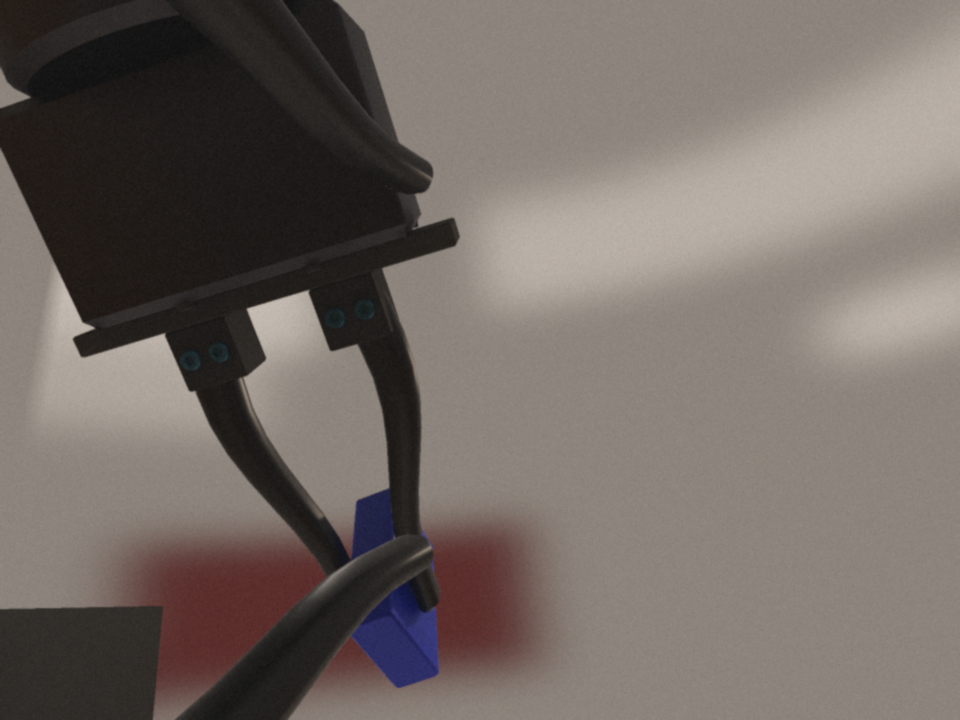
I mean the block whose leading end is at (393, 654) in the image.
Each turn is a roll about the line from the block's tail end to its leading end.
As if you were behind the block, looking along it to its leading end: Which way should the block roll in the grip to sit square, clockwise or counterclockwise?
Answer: Counterclockwise
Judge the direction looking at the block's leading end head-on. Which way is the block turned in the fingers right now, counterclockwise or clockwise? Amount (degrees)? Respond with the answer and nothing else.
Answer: 6 degrees counterclockwise
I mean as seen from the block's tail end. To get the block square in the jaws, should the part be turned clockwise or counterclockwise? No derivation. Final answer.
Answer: Counterclockwise
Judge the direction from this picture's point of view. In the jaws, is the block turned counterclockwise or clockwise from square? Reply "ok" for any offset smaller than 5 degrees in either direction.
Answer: Counterclockwise
